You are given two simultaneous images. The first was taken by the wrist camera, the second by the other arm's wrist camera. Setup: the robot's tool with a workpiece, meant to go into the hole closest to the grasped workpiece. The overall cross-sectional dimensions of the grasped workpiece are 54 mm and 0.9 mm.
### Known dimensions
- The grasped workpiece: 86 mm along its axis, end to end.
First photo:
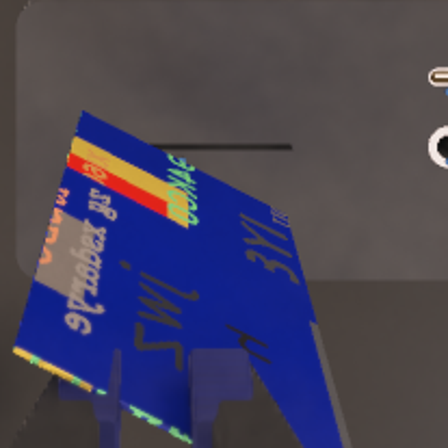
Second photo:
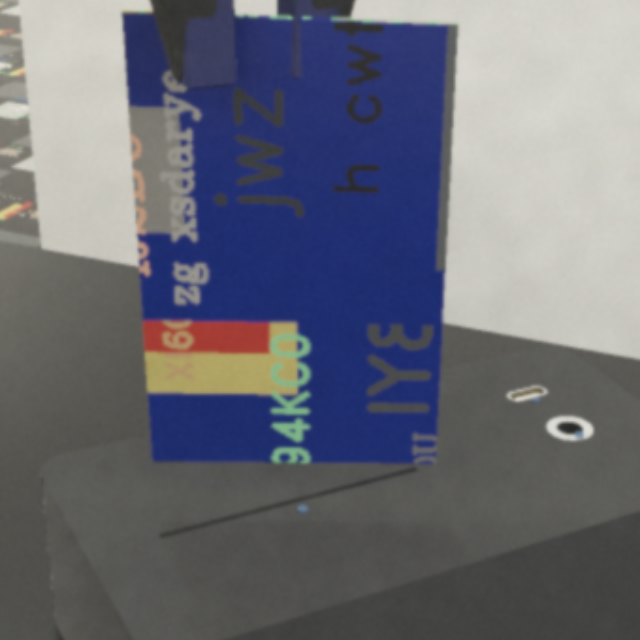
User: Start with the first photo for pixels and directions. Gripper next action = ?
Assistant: Turn the workpiece 27 degrees counterclockwise, as seen from its rear end. Then guide it straight in.
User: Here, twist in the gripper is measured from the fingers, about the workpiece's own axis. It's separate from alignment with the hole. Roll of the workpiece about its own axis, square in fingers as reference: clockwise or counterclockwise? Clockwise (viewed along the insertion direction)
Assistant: Clockwise
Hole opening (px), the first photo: (182, 146)
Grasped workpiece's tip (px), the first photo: (183, 163)
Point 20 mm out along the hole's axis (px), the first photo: (185, 182)
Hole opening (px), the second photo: (294, 500)
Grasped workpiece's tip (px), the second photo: (295, 462)
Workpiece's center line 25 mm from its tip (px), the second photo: (294, 347)
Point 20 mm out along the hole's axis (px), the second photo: (294, 412)
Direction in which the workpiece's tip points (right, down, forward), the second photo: [-0.06, 0.88, 0.48]
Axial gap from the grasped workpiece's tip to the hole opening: 9.1 mm
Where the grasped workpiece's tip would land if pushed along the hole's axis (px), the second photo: (295, 501)
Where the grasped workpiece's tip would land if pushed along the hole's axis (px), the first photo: (182, 148)
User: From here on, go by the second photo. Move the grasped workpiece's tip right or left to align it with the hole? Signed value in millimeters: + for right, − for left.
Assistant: -0.1
